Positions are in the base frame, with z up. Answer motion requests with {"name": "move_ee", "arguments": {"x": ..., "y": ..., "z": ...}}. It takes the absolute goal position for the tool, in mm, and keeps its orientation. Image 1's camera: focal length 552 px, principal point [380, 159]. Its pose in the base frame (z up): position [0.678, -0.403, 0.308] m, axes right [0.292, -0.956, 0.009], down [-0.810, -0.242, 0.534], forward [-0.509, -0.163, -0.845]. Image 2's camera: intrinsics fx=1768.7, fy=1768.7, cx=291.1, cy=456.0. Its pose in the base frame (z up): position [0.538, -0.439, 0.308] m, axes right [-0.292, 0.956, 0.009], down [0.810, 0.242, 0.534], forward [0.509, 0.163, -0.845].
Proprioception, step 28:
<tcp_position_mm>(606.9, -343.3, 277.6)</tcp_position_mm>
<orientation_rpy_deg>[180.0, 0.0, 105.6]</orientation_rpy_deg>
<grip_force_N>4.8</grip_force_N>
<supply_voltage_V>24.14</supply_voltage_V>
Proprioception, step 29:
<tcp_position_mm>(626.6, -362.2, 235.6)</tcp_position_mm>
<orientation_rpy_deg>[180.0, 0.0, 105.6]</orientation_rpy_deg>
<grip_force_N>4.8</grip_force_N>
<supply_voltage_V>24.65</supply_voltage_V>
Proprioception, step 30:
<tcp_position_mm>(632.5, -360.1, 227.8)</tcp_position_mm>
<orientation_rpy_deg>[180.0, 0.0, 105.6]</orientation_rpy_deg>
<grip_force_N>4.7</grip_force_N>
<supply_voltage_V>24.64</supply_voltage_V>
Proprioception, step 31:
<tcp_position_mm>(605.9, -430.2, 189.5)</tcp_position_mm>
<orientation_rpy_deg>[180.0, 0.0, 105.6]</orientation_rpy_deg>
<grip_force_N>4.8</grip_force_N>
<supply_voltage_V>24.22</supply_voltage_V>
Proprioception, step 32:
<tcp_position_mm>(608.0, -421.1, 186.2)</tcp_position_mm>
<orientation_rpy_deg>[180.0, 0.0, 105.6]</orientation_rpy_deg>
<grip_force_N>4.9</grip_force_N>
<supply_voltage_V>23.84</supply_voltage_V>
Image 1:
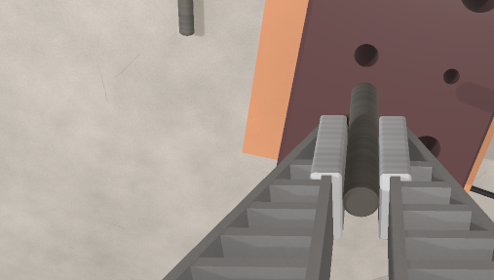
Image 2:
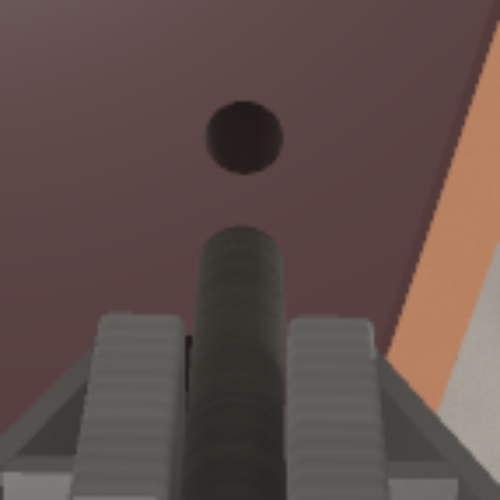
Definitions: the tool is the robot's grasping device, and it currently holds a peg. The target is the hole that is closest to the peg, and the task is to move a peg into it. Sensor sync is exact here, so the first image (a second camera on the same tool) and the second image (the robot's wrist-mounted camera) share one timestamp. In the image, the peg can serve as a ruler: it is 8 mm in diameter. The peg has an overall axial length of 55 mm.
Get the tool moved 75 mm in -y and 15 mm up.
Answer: {"name": "move_ee", "arguments": {"x": 608.0, "y": -496.1, "z": 201.2}}
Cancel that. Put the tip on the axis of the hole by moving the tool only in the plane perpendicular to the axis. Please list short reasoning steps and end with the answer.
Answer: Now at (608.0, -421.1, 186.2)
Move by (0.0, -0.1, 0.0)
x: 608.0 + 0.0 = 608.0
y: -421.1 - 0.1 = -421.2
z: 186.2 + 0.0 = 186.2
So: {"name": "move_ee", "arguments": {"x": 608.0, "y": -421.2, "z": 186.2}}
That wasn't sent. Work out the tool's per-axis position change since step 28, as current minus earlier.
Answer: (1.1, -77.8, -91.4)
